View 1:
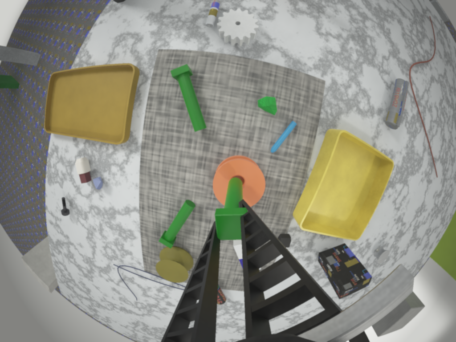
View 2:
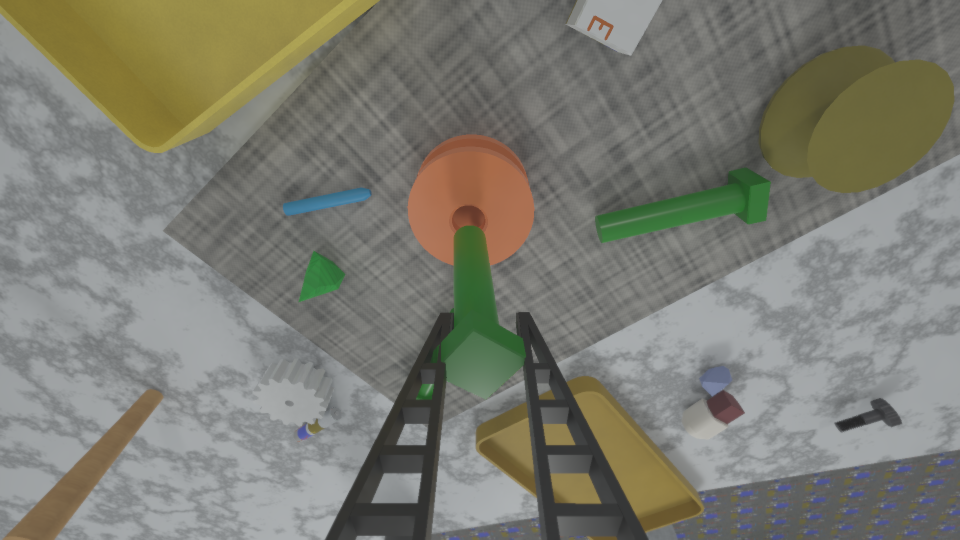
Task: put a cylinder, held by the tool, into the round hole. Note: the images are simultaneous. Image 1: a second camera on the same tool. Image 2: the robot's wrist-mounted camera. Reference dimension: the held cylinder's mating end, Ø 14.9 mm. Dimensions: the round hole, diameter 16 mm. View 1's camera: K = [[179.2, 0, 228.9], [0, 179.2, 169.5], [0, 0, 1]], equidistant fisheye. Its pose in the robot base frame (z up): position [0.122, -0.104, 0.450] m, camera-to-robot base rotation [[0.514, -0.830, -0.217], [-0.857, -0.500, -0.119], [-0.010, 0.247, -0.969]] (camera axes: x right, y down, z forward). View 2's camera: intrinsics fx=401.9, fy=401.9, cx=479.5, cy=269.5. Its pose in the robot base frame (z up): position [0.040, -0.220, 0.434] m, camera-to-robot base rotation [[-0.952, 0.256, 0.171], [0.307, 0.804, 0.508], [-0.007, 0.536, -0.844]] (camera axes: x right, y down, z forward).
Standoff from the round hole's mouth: 11.4 mm
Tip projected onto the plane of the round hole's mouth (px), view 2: [470, 228]
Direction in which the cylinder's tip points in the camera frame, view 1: [0.06, -0.29, 0.95]
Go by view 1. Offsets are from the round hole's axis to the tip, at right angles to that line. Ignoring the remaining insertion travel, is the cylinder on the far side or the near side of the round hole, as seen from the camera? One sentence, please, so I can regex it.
It is on the near side.
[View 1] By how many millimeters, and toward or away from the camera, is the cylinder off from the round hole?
2.5 mm toward the camera.
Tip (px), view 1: [235, 184]
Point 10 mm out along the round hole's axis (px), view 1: [238, 185]
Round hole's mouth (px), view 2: [468, 222]
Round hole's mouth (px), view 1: [237, 182]
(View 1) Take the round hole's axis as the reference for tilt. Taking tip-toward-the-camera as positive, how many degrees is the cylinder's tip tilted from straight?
2 degrees
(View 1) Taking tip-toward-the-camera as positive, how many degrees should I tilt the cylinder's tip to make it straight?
-2 degrees
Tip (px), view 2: [469, 240]
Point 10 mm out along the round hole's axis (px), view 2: [467, 231]
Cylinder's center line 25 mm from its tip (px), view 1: [234, 194]
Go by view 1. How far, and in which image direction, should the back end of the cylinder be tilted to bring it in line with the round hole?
3° to the right
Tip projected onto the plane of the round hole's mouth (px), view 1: [235, 180]
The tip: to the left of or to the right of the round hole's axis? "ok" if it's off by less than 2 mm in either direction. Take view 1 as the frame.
Left
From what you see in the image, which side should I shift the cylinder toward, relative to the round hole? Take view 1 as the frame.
The right
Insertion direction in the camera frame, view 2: [0.01, -0.54, 0.84]
